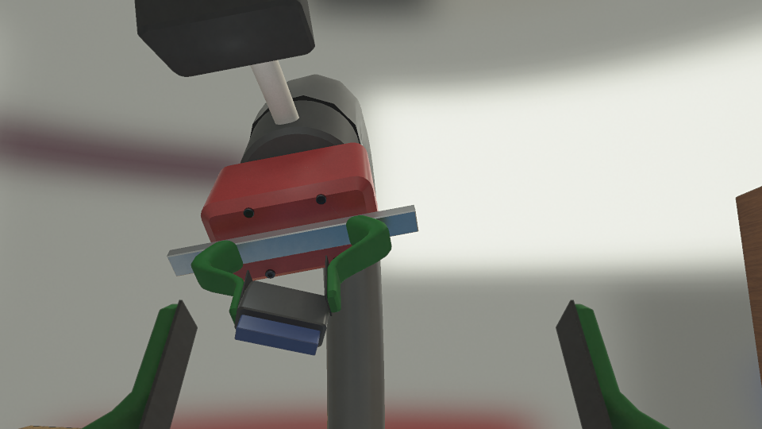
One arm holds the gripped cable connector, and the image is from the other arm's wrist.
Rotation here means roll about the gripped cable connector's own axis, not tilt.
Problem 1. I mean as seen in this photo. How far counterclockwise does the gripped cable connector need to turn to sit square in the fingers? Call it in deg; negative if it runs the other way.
24.6

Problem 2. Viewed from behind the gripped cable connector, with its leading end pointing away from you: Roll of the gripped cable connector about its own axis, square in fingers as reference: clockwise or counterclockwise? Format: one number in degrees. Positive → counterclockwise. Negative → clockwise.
24.6

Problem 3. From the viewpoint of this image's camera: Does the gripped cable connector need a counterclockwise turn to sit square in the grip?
yes

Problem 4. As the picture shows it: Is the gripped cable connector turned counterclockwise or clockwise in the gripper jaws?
clockwise
